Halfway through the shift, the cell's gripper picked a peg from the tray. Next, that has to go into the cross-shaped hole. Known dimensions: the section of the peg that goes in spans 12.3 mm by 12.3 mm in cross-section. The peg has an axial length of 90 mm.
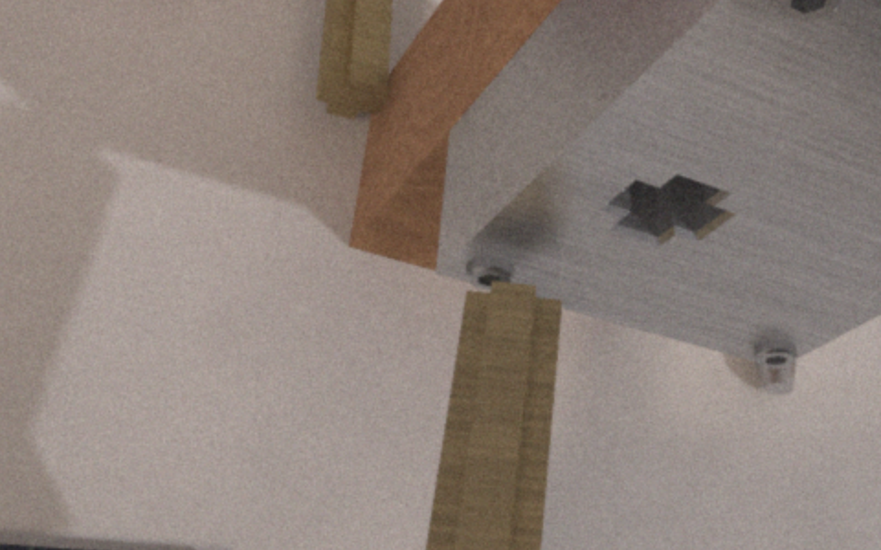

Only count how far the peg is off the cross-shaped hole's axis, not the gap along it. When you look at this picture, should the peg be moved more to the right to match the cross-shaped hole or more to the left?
right
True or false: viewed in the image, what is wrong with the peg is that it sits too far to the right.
False
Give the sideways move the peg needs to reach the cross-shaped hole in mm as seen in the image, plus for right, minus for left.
+19.6 mm
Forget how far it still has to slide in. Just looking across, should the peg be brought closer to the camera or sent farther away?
closer
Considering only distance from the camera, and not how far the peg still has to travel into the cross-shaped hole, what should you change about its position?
Move it closer to the camera
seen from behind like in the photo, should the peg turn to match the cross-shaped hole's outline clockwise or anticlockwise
clockwise
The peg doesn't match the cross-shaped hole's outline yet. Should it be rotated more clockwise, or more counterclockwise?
It should be rotated more clockwise.
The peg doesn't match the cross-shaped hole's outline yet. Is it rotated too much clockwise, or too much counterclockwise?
It's rotated too much counterclockwise.
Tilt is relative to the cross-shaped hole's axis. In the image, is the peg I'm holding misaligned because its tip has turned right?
Yes
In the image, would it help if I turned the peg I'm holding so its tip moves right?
No
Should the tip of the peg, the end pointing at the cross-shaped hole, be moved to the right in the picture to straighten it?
No
